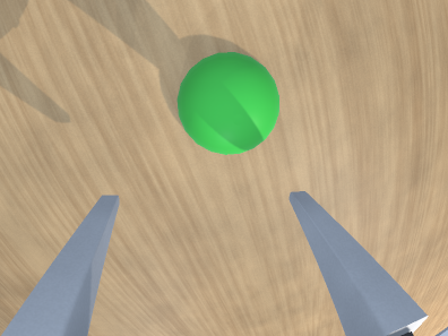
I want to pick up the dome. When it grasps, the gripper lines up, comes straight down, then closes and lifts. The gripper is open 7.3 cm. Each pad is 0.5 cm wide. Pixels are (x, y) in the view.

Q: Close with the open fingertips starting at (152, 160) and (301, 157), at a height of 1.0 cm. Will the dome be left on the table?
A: Yes
